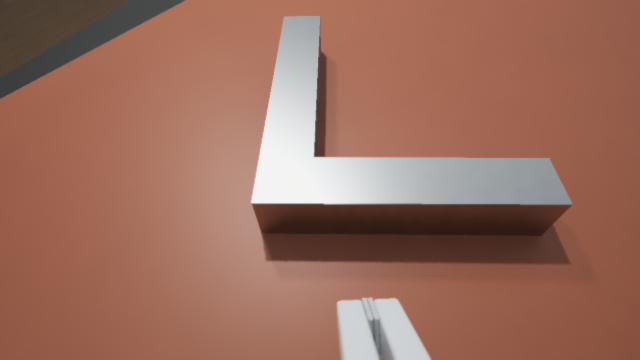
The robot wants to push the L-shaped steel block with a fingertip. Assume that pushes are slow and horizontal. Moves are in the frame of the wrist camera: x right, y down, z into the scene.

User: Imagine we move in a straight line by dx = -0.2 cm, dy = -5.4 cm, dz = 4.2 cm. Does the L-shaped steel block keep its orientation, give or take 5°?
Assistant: Yes.

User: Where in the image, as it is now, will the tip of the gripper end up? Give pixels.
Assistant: (351, 158)

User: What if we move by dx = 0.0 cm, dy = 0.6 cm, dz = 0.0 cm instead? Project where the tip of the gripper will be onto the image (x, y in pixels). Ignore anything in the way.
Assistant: (367, 332)
